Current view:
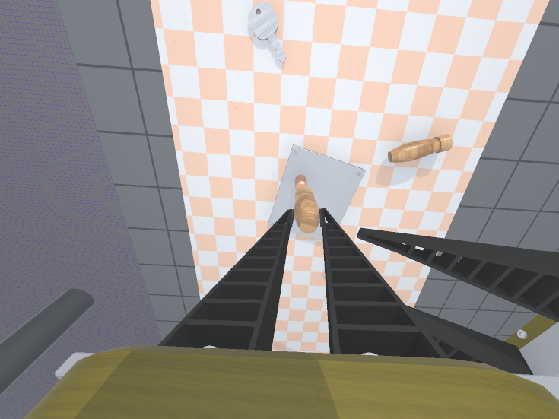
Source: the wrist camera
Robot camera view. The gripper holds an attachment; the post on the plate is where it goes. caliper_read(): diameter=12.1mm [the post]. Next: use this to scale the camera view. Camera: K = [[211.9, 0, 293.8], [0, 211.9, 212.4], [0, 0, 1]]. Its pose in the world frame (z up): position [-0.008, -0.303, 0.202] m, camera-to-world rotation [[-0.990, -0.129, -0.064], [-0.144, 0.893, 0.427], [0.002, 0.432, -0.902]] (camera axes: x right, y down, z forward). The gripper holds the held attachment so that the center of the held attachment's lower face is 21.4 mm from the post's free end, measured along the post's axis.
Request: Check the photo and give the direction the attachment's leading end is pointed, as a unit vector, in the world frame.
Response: [0.00, 0.00, -1.00]
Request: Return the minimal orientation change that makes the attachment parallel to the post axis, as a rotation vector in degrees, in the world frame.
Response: [0, 0, 0]
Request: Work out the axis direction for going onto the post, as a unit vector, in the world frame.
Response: [0.00, 0.00, -1.00]
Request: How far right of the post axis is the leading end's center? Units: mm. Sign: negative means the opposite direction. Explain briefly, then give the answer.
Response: Leading end at (304, 195), post at (301, 187)
Gap along the axis ≈ 21.4 mm
Pushed straight on, it lands at (303, 187)
Its miss has a component of 1.9 px right
Scale that way ≈ 1.02 px/mm
Offset = 1.9 / 1.02 = 1.9 mm
So: 1.9
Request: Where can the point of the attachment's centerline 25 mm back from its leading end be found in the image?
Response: (305, 206)
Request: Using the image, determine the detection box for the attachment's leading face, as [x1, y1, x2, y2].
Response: [295, 186, 313, 203]
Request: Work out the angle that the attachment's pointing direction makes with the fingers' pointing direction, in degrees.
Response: 5
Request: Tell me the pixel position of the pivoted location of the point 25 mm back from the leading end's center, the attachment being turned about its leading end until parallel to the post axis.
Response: (305, 206)
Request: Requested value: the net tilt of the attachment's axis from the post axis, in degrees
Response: 0
